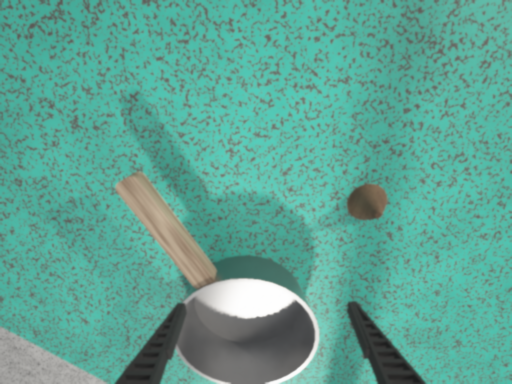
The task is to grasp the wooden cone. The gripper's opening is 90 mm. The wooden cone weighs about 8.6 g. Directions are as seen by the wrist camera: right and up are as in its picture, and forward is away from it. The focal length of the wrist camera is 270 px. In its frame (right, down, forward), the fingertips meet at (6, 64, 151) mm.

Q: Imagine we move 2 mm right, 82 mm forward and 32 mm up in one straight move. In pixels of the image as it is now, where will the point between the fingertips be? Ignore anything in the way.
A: (264, 229)

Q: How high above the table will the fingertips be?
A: 46 mm

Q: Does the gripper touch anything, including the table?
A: No.

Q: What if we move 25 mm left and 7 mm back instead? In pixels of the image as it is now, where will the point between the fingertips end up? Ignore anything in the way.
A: (219, 312)

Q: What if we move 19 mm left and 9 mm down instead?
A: (231, 323)

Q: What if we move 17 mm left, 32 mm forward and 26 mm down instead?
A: (239, 324)

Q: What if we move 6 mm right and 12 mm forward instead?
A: (275, 298)
